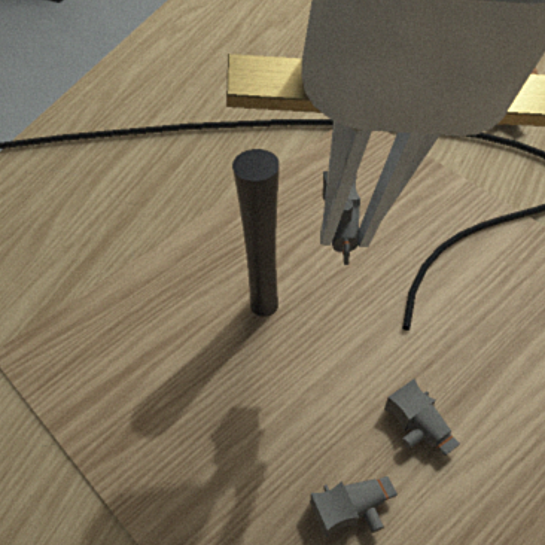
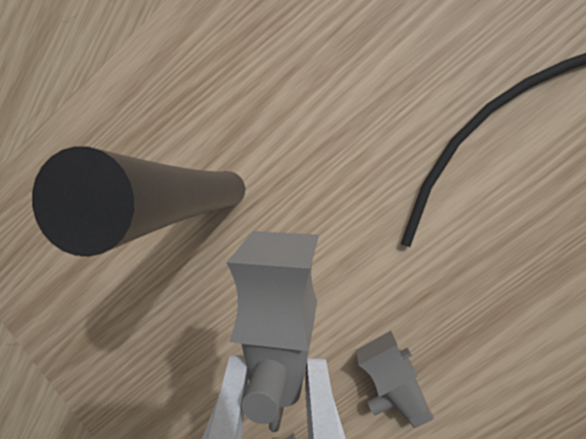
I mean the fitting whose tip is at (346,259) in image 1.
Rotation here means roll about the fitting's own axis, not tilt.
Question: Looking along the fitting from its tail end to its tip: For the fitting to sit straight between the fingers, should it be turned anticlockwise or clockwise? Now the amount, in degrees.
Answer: Anticlockwise, 9°
